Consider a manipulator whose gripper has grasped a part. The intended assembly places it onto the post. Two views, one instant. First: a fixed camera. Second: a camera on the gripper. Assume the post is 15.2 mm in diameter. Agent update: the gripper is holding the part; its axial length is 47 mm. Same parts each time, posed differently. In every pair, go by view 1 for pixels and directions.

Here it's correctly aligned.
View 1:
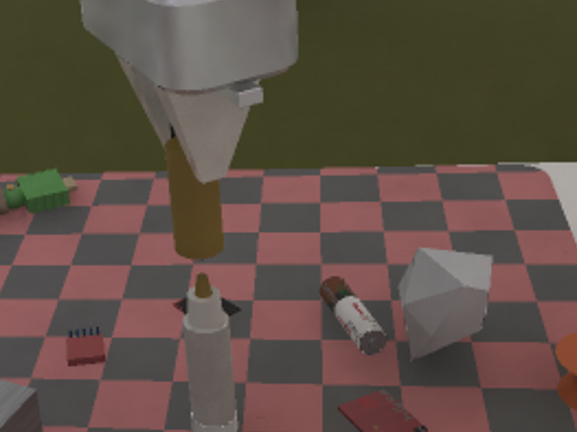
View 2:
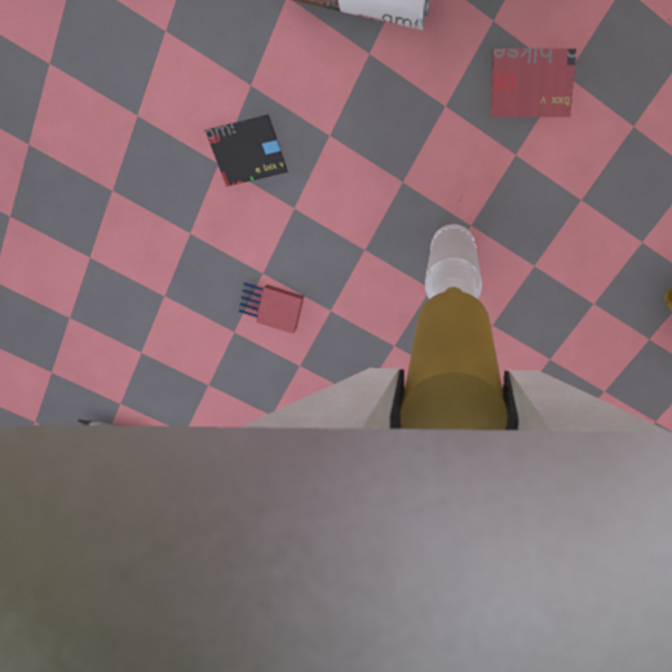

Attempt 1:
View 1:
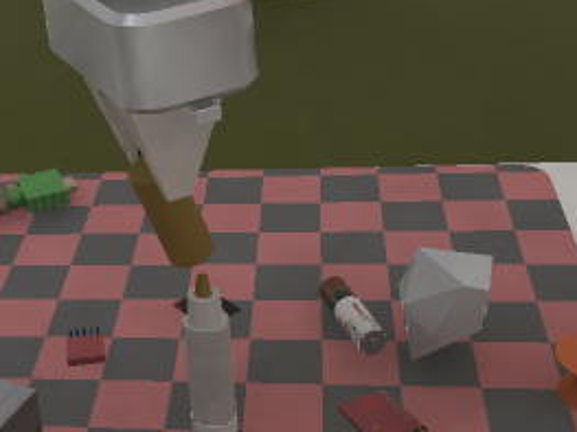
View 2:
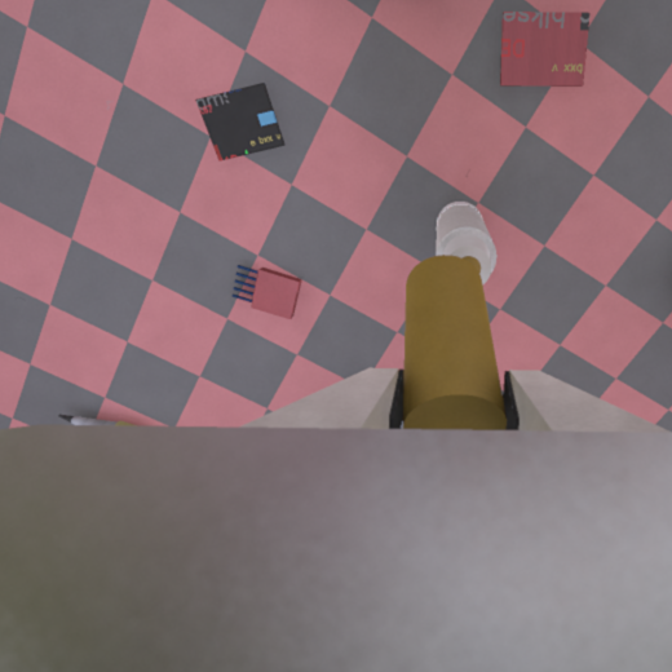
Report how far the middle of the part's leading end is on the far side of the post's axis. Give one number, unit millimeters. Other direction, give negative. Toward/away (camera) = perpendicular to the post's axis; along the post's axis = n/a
+6.5

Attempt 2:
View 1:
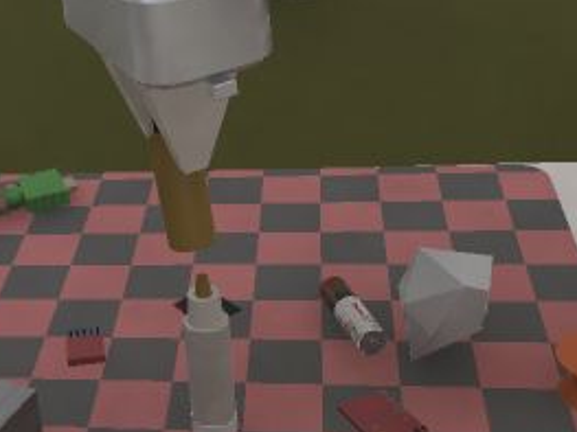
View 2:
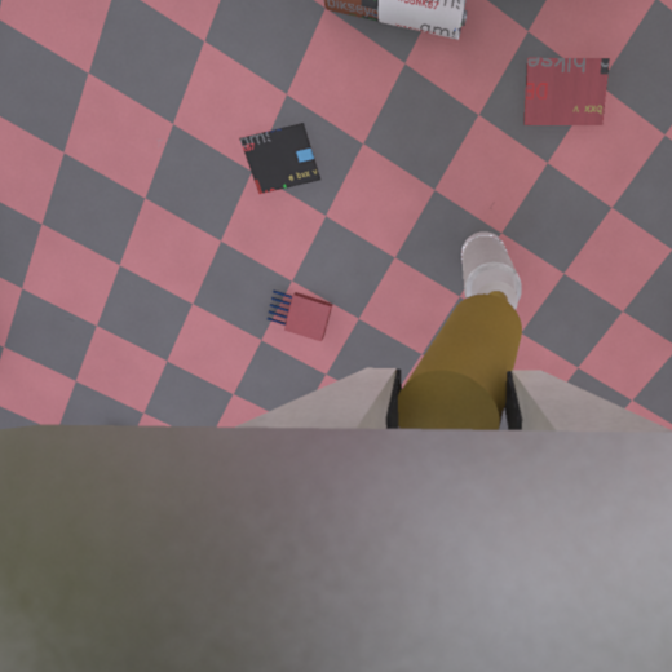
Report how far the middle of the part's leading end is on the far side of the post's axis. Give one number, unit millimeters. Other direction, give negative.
+4.2

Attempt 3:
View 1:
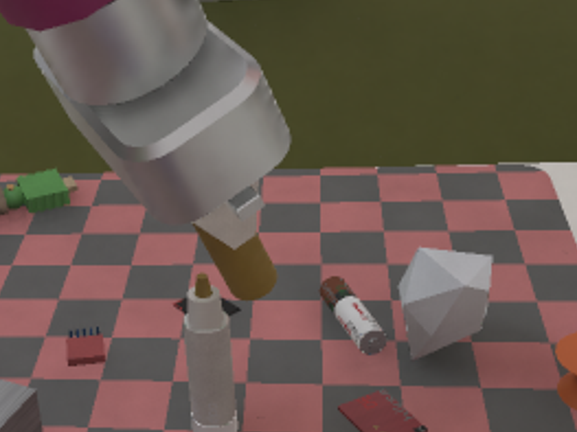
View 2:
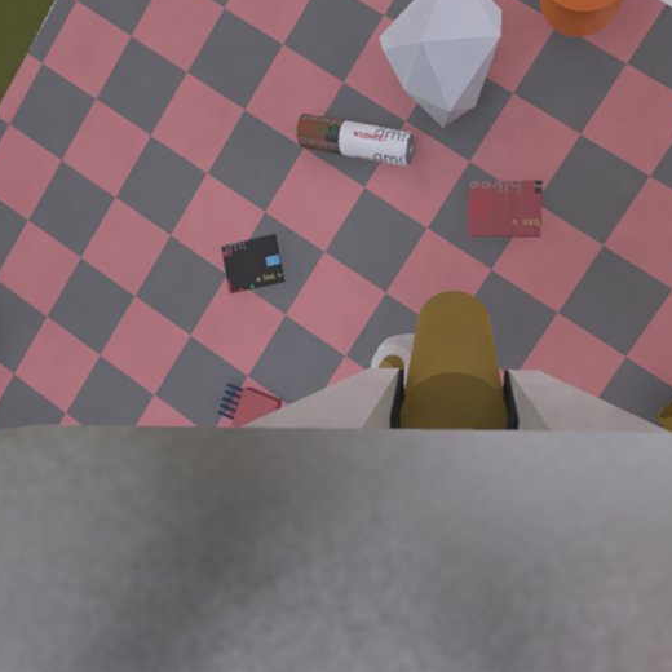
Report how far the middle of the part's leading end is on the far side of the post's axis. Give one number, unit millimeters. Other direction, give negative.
-12.4

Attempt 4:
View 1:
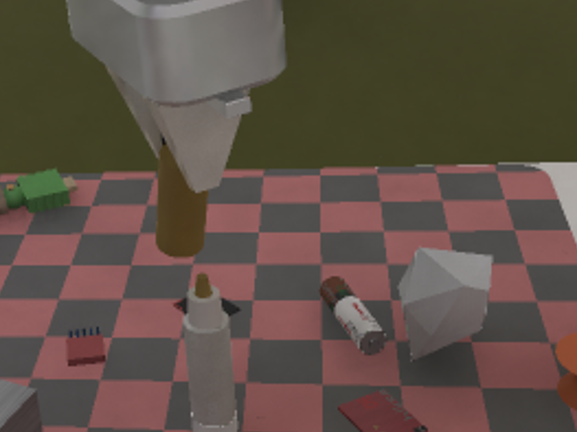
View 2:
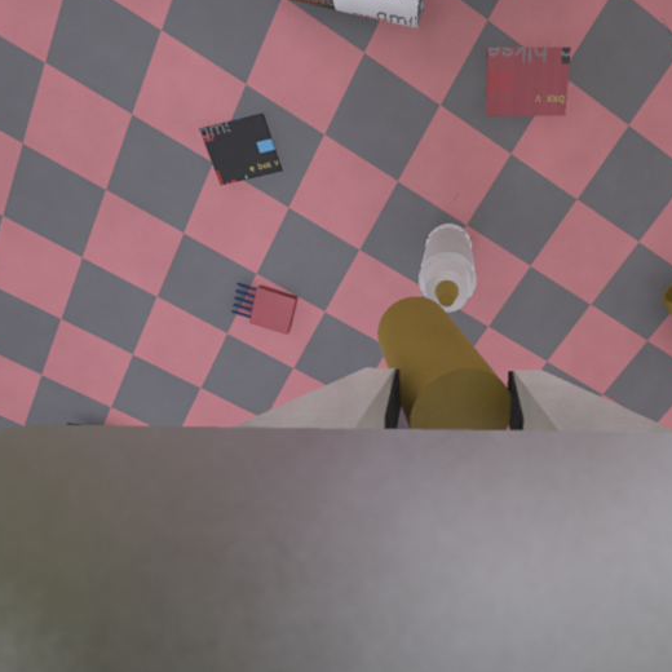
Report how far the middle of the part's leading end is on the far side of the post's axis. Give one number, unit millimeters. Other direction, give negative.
+6.2

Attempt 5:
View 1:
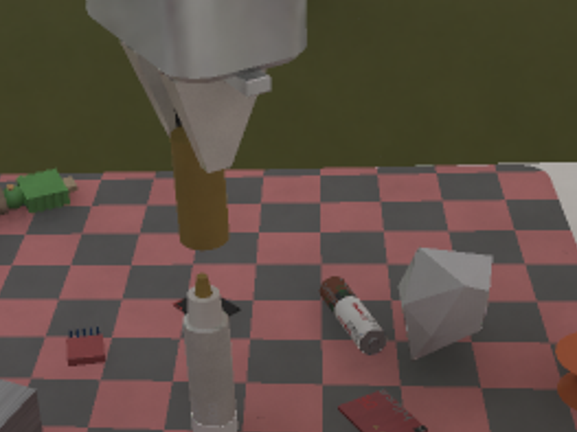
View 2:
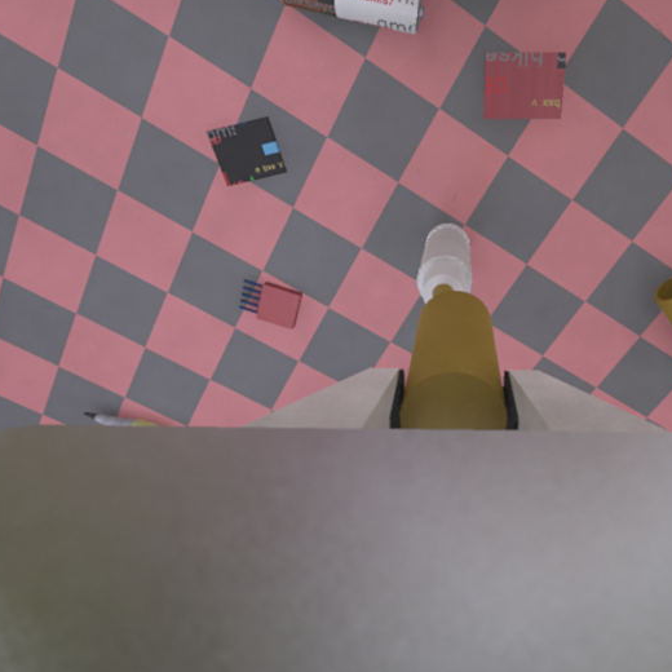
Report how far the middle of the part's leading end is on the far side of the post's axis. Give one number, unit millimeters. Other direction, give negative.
-3.3
